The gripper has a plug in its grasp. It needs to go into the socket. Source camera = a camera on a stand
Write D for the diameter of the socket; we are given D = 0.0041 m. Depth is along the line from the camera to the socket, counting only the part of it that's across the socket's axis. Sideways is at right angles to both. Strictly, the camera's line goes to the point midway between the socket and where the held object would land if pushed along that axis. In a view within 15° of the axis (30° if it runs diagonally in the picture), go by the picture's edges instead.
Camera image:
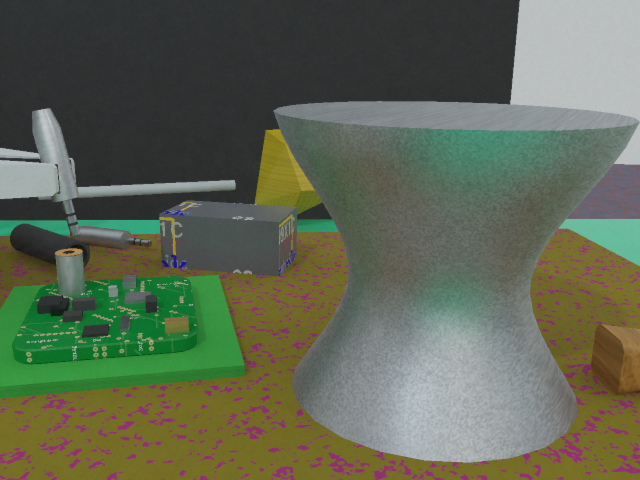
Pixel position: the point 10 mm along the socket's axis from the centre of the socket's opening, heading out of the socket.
(66, 225)

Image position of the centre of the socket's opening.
(68, 252)

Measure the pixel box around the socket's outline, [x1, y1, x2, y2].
[62, 250, 74, 253]

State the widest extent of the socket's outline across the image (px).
12 px

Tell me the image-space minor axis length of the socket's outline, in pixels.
3 px

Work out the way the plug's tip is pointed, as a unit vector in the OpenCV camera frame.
[0.17, 0.95, 0.25]

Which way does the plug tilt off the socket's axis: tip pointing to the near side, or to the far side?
near side

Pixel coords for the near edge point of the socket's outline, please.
(68, 253)

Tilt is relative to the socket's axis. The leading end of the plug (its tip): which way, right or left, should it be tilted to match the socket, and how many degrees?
Left, 9.8°

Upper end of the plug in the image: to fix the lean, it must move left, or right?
right

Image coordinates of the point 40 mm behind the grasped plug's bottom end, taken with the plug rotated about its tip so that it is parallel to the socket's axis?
(66, 124)

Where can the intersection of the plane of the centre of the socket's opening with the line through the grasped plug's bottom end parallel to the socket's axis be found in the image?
(77, 247)

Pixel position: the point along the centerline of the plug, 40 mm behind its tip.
(45, 126)

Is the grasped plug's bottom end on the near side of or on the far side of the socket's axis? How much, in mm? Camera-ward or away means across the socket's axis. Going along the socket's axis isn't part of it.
far side, 5.5 mm

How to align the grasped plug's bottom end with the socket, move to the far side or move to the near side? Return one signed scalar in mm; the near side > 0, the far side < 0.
5.5

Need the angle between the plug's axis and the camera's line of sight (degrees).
80.6 degrees

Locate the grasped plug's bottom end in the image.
(76, 235)
